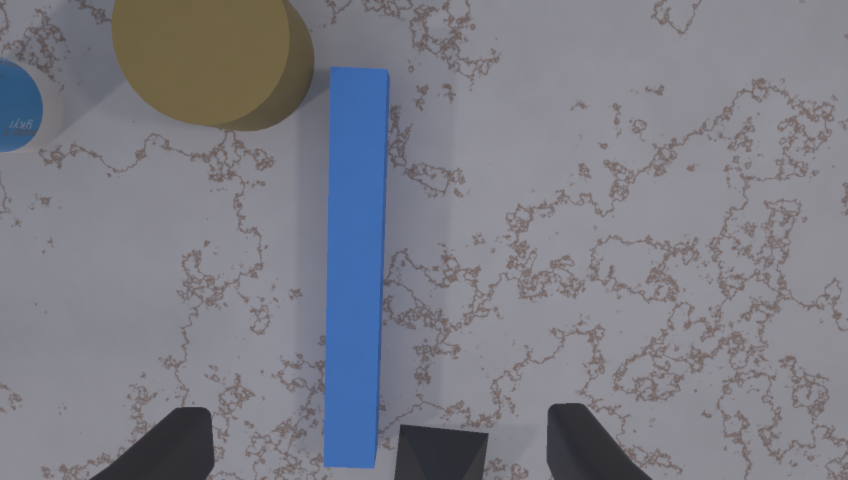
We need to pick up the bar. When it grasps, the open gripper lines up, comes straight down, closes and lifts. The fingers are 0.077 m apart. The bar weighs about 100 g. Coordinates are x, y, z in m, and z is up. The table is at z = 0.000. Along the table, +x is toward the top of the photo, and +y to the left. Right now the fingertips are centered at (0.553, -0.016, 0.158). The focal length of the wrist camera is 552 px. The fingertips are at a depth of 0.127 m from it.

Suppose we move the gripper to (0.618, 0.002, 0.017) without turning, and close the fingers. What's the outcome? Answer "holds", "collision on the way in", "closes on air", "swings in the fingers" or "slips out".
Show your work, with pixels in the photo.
Open fingertips: (278, 157) and (443, 155)
Their height above the table: 0.017 m
Way in: clear.
The fingers overlap it by 0.007 m from their tips.
Width at the pads: 0.025 m
Once gripped, the pads press on it head-on.
Weight: about 100 g
Center of mass: (356, 273), 0.057 m horizontally from the middle of where it's gripped
The pads can hold that.
Answer: holds

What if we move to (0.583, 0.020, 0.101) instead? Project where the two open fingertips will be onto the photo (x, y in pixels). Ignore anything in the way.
(162, 265) and (400, 263)
